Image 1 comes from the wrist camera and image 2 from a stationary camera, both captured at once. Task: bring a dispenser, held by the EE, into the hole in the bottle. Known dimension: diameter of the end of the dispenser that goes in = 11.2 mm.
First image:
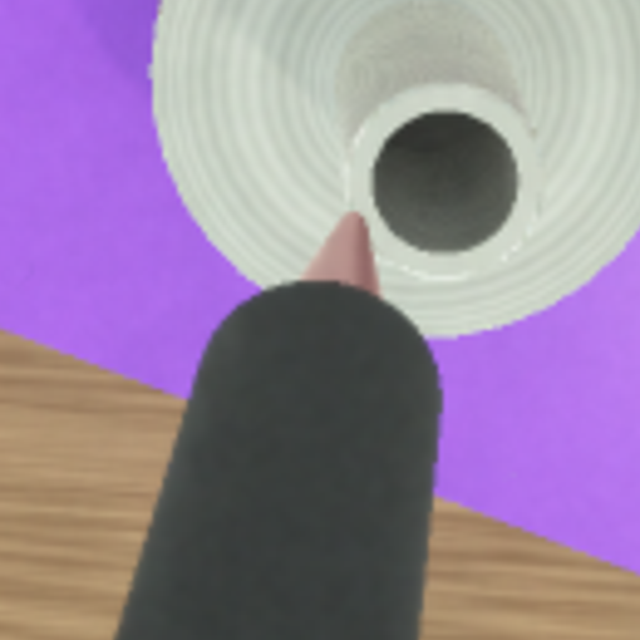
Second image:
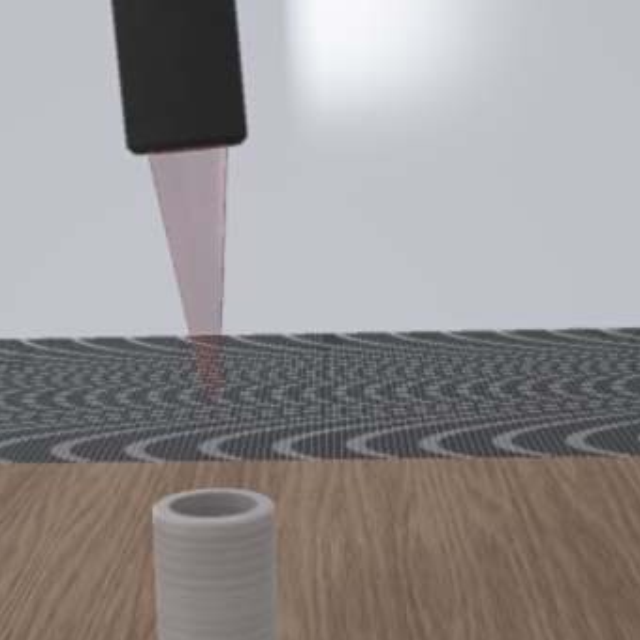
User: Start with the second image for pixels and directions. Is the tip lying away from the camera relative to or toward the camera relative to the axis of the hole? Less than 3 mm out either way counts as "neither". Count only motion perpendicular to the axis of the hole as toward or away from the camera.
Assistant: away
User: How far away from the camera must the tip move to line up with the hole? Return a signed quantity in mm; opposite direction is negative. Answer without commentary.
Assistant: -8.0
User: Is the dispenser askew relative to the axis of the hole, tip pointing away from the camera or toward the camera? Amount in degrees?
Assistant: toward, 5.4°
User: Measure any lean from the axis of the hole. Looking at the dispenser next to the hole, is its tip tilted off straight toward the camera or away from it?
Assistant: Its tip is tilted off toward the camera.
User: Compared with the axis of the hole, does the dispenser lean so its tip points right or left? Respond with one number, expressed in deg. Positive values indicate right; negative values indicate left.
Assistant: 3.6
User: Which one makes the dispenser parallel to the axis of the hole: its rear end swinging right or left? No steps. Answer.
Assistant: right
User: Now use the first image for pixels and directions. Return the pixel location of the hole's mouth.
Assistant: (445, 182)
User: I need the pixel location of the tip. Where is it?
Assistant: (353, 224)
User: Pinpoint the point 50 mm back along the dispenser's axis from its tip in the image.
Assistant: (299, 490)
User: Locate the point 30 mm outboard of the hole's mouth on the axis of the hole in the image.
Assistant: (468, 288)
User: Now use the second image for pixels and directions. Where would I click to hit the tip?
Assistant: (211, 394)
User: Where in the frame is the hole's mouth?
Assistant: (213, 504)
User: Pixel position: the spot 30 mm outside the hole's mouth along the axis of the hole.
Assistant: (206, 287)
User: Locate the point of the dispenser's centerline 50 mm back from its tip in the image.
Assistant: (176, 30)
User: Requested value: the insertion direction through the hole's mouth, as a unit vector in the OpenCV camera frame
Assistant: [0.03, 0.97, 0.24]
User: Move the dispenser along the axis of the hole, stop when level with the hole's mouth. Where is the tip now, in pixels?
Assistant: (214, 488)
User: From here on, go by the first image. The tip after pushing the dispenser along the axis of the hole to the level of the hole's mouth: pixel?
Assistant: (348, 179)
